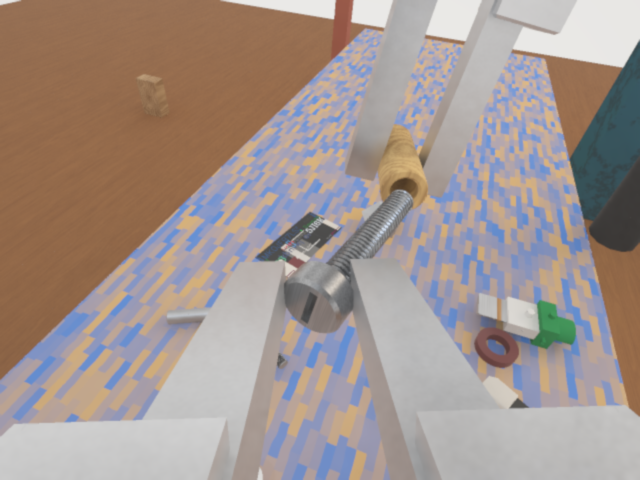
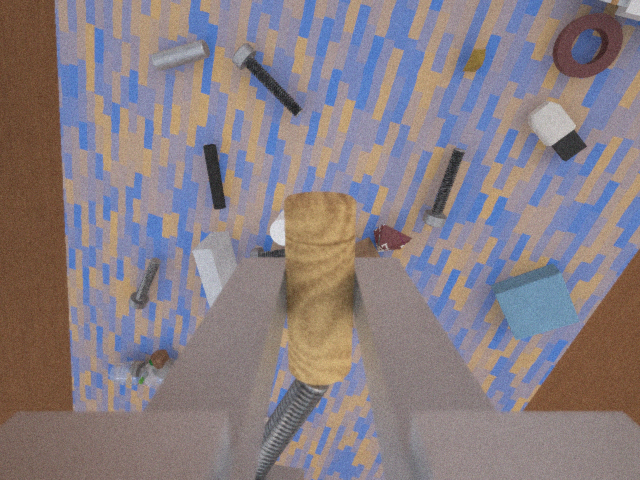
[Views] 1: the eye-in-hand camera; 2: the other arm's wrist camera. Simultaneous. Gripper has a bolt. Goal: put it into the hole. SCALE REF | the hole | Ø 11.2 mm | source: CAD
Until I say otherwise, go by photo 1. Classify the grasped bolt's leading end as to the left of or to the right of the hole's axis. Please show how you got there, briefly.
Tip at (401,200), hole at (404,192)
Gap along the axis ≈ 5.1 mm
Pushed straight in, it lands at (400,194)
Its miss has a component of 4.2 px to the left
Scale that way ≈ 2.64 px/mm
Offset = 4.2 / 2.64 = 1.6 mm
=> Left

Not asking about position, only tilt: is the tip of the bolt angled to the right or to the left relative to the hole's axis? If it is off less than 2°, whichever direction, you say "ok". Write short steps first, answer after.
Tip at (401,200)
50 mm back along its center line: (335,277)
If it were straight, that would be at (421,294)
The difference has a component of 80.1 px to the left
At about 3.53 px/mm, that's 80.1 / 3.53 = 22.7 mm
Its tail end leans asin(22.7 / 50) = 27° that way, so its tip points to the right
=> Right

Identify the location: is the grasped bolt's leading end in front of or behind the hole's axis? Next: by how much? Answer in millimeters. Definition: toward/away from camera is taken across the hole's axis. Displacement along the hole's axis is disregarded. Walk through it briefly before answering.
Photo 1: tip at (401,200), hole at (404,192)
Photo 2: tip at (315,377), hole at (319,365)
Let g be the gap along the axis, d the offset away from photo 1's camera, and s the offset to the right in photo 1
s ≈ -1.6 mm
In photo 1 it looks 3.0 mm out along the axis: 0.51 g + 0.86 d + 0.01 s = 3.0
In photo 2 it looks 3.5 mm out along the axis: 0.81 g - 0.5 d + 0.3 s = 3.5
Solving: g = 5.2 mm, d = 0.4 mm
=> Behind, 0.4 mm
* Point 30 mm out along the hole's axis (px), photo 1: (414,238)
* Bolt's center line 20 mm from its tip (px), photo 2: (287,418)
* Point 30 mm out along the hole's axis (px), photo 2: (319,445)
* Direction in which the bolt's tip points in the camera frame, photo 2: [0.46, -0.80, -0.38]
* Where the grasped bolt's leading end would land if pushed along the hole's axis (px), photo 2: (315,362)
